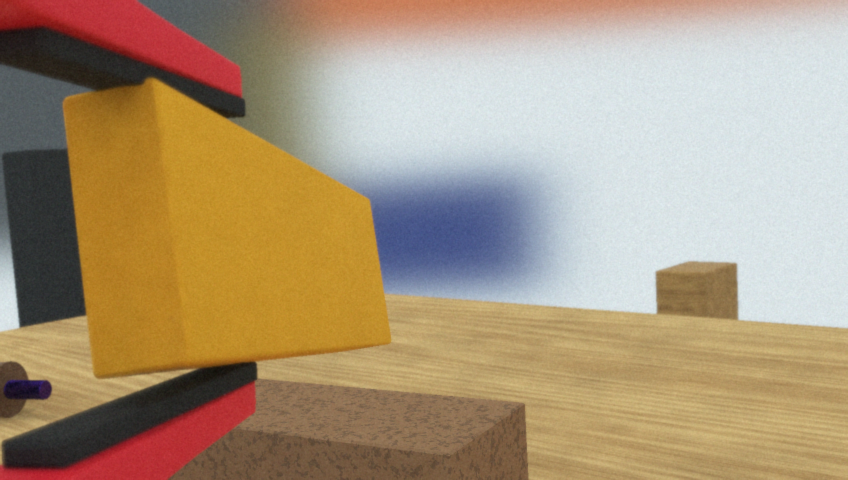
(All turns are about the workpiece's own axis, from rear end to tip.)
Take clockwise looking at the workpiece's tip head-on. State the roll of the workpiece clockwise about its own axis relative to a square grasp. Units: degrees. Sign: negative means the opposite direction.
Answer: 8
